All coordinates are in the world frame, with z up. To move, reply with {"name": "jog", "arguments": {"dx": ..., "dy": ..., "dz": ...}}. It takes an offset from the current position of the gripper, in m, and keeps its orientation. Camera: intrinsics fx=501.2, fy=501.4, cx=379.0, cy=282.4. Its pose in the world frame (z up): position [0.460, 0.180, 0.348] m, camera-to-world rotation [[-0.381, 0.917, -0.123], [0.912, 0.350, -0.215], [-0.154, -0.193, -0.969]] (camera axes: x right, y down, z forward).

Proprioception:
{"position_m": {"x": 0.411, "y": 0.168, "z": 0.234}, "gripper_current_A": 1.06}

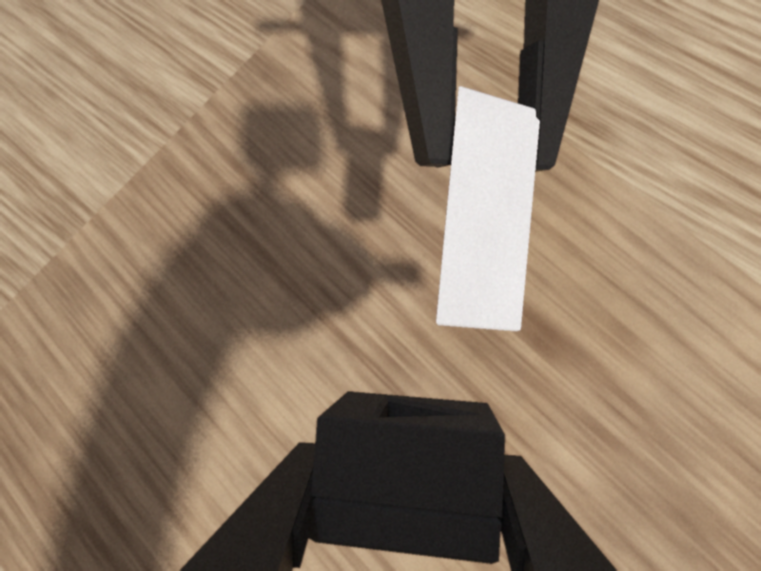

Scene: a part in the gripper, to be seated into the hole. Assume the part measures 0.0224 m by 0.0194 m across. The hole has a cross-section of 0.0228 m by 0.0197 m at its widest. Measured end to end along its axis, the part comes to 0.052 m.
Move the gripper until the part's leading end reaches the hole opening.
{"name": "jog", "arguments": {"dx": 0.022, "dy": -0.003, "dz": 0.007}}
